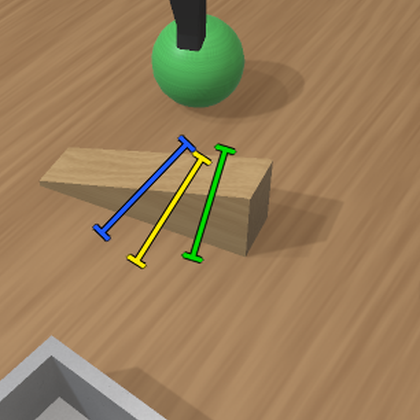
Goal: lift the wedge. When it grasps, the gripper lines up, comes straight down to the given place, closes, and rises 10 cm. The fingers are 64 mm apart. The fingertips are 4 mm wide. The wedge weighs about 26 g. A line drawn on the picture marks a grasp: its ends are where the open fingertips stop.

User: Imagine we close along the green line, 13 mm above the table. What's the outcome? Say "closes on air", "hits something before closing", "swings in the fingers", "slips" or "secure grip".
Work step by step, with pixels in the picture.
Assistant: Open fingertips: (192, 257) and (225, 149)
Way in: clear.
The fingers overlap it by 15 mm from their tips.
Width at the pads: 25 mm
Once gripped, the pads press on it about 10° from head-on.
Weight: about 26 g
Center of mass: (180, 192), 14 mm horizontally from the middle of where it's gripped
The pads can hold that.
Answer: secure grip
